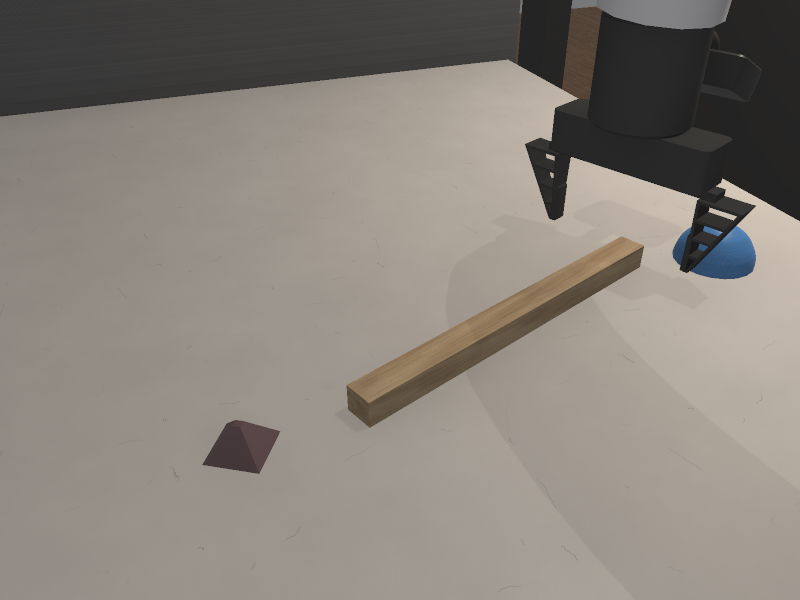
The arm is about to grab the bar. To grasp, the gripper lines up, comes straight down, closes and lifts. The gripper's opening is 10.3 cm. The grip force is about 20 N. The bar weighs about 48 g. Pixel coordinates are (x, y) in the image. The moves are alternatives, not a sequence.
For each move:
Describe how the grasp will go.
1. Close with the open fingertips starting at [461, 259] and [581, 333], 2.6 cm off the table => The fingers miss it, and close on air.
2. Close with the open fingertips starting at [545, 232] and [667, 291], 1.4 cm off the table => It's held firmly, and lifts cleanly.
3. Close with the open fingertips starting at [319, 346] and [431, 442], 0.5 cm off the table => It's held firmly, and lifts cleanly.
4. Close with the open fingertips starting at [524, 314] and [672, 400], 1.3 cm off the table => A finger hits the bar on the way in.
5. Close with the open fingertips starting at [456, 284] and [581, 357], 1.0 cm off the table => It's held firmly, and lifts cleanly.
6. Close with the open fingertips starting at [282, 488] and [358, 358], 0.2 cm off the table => The fingers miss it, and close on air.
